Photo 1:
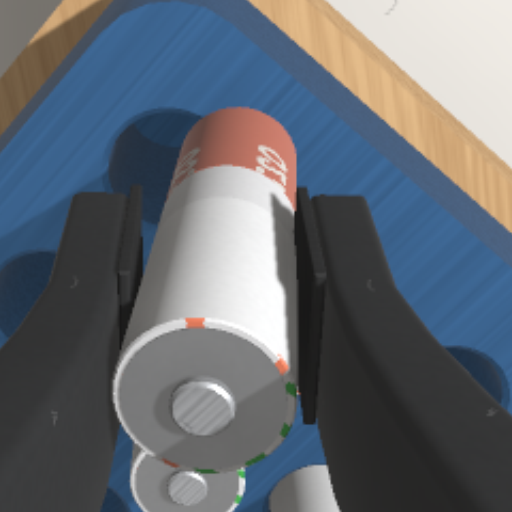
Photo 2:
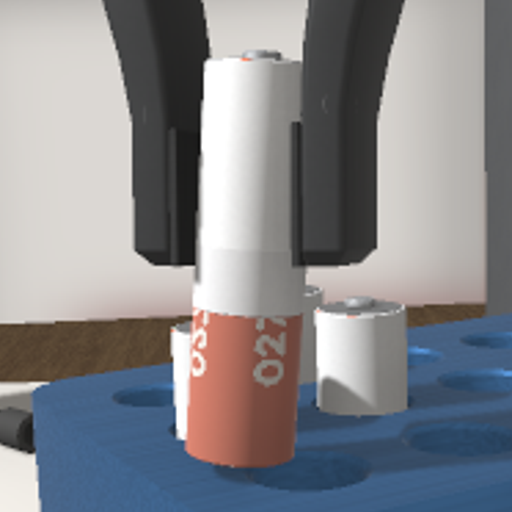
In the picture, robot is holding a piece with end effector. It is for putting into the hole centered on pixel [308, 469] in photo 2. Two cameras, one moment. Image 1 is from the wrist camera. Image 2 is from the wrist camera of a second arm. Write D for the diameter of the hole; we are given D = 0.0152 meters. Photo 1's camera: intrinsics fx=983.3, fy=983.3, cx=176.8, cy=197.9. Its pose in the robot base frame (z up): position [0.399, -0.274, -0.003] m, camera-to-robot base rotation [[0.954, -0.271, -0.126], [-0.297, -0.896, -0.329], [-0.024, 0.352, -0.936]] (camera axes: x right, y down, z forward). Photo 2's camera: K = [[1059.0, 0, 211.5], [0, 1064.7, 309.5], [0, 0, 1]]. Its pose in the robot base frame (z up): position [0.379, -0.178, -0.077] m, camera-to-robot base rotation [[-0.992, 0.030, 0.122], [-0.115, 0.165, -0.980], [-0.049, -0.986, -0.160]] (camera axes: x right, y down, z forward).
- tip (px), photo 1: (238, 161)
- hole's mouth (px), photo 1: (168, 172)
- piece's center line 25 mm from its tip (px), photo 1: (224, 253)
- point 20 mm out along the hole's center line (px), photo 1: (161, 233)
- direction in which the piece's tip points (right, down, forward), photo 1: [0.11, -0.40, 0.91]
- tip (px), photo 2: (239, 453)
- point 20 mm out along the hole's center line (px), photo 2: (303, 317)
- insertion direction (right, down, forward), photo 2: [0.05, 0.99, 0.16]
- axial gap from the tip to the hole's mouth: 2.1 mm
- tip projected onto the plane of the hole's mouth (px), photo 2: (240, 469)
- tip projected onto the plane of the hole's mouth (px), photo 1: (237, 156)
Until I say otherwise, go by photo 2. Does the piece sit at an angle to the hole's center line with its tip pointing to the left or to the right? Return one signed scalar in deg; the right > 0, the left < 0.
-6
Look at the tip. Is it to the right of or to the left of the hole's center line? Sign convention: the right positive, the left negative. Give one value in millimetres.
-8.9
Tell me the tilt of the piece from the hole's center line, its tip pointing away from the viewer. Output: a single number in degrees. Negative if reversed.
-1
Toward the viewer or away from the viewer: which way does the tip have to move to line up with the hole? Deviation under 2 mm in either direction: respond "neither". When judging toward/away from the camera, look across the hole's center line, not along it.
neither
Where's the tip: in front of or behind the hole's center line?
behind
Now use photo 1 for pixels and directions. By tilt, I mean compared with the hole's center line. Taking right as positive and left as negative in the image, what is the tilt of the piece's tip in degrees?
5°
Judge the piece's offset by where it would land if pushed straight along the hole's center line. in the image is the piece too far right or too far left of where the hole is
too far right
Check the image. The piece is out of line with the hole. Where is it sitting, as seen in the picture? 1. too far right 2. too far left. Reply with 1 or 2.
1
